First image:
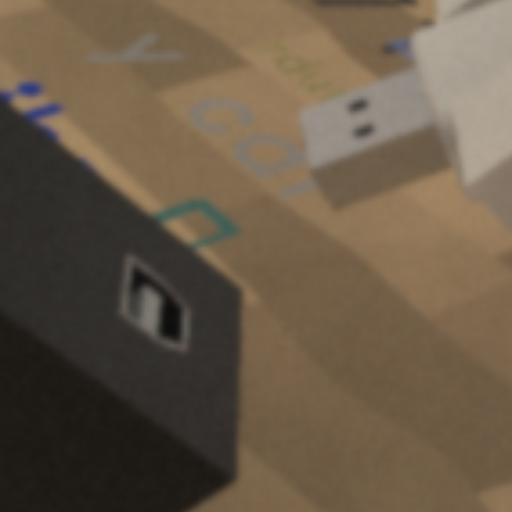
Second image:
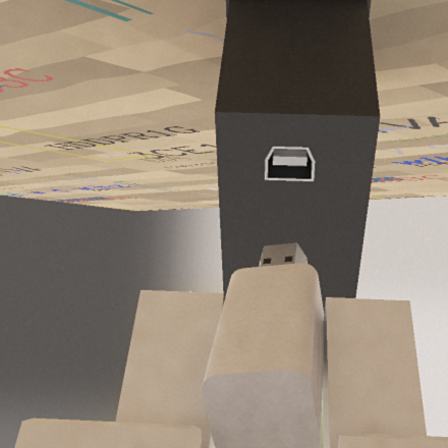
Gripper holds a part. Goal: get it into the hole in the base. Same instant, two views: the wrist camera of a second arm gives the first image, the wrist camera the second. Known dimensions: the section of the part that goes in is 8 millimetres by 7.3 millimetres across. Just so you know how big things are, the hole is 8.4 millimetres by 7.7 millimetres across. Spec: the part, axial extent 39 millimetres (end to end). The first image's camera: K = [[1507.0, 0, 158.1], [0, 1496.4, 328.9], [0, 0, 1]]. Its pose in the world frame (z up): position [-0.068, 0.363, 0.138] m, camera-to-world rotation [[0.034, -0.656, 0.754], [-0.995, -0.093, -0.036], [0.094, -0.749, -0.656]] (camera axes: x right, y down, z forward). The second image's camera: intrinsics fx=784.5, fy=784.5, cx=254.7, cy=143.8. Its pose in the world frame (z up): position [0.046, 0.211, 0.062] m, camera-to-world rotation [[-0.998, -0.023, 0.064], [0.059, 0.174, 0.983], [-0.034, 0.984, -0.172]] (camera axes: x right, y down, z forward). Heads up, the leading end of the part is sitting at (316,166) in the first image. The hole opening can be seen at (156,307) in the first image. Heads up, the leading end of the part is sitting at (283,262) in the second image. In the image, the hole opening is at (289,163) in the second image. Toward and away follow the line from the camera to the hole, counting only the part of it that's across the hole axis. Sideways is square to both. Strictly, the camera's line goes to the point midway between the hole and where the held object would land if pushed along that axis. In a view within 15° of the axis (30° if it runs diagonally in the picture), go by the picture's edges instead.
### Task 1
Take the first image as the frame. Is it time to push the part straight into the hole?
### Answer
No. Swing the part's rear end 17° toward the top of the picture and 14° to the near side, pivoting on its leading end. Twist it 11° clockwise, as seen from its rear end. Move the part 1 mm toward the bottom of the picture. Then guide it straight in.
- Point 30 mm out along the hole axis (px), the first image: (381,135)
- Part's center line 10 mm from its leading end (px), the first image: (417,128)
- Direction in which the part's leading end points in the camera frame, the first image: [-0.91, 0.32, 0.27]
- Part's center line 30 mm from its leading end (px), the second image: (267,372)
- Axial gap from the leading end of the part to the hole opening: 23 mm
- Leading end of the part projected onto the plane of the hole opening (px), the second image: (286,168)
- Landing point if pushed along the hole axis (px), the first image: (147,296)
